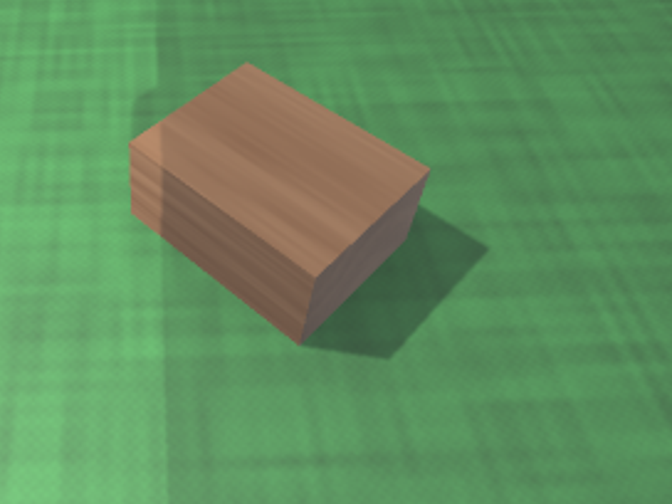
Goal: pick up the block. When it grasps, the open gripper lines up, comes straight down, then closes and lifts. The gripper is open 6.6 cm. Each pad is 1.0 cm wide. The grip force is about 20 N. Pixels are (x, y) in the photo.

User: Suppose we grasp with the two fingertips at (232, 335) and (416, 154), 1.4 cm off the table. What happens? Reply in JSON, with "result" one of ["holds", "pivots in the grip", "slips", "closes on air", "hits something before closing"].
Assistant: {"result": "holds"}
